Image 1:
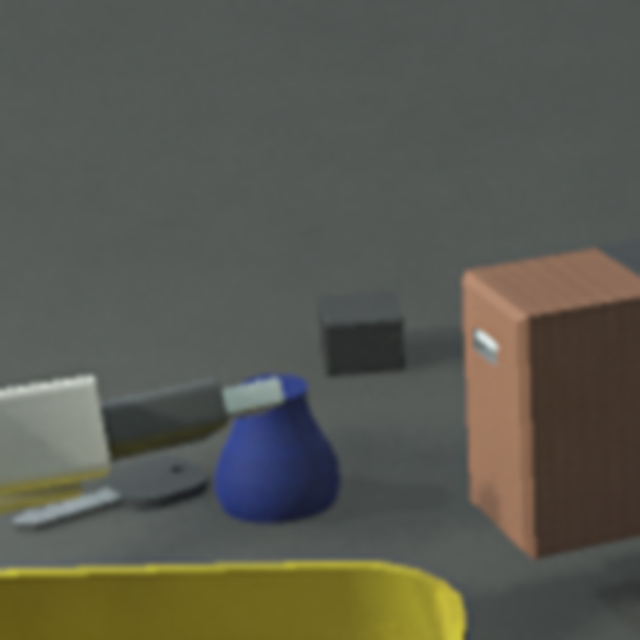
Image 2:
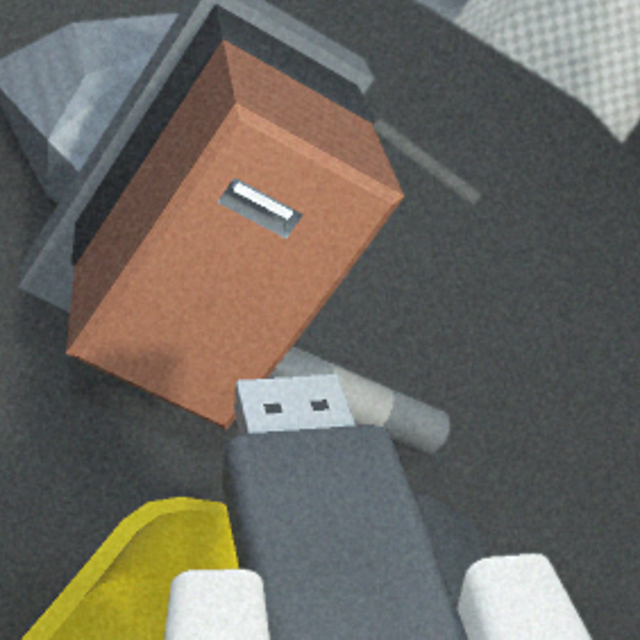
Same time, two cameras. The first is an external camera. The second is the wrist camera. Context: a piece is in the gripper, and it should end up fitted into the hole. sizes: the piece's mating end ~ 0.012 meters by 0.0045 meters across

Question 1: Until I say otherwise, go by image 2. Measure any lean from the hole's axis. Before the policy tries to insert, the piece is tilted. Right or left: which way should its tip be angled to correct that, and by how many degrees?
Right, 4.0 degrees
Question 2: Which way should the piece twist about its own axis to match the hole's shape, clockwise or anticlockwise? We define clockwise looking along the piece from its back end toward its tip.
clockwise
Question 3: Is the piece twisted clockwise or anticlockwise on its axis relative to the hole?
anticlockwise
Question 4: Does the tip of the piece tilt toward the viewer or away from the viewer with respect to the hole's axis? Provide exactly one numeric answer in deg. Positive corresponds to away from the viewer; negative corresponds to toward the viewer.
-3.8
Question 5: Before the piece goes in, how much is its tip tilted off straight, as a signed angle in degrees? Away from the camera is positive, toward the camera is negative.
-3.8°
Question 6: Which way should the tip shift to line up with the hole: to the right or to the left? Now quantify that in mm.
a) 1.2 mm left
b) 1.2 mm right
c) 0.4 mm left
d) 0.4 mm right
b
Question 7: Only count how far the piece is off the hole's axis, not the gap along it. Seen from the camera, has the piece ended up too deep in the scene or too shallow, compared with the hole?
Too deep
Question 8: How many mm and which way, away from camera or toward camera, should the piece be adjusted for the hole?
1.7 mm toward the camera.
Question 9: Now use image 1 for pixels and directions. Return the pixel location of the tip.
(271, 396)
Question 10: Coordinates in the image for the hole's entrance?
(484, 346)
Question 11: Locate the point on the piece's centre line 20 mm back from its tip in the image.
(170, 418)
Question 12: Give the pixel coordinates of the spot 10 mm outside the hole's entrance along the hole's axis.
(436, 355)
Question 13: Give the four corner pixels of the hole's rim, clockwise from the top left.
(472, 325), (496, 344), (496, 367), (472, 348)
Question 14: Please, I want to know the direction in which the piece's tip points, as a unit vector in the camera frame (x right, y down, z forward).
[0.87, -0.15, 0.47]
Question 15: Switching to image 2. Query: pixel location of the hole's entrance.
(260, 208)
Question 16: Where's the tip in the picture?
(285, 391)
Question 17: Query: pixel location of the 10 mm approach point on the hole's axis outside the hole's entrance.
(267, 240)
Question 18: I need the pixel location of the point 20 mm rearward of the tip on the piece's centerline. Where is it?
(320, 509)
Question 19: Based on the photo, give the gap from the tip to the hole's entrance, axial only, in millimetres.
43.4 mm
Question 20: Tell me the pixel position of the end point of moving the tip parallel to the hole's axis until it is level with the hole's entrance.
(254, 220)
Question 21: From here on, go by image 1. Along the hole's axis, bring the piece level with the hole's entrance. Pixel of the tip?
(485, 357)
